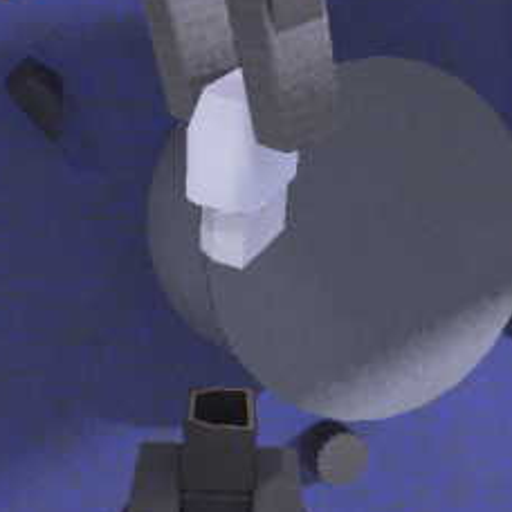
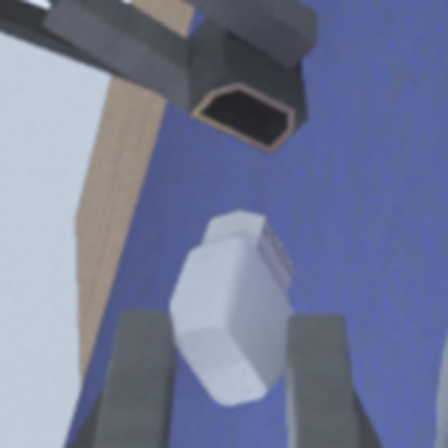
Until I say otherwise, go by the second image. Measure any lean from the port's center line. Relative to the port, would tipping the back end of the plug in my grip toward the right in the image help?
Yes
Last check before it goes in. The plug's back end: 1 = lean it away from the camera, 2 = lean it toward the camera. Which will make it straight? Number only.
1
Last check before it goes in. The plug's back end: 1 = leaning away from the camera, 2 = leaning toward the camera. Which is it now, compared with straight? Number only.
2
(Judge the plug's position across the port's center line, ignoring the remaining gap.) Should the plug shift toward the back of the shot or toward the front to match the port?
Toward the front
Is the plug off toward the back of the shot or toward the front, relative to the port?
Toward the back
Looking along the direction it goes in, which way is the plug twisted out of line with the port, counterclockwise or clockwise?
It's twisted 26.2° clockwise out of line.
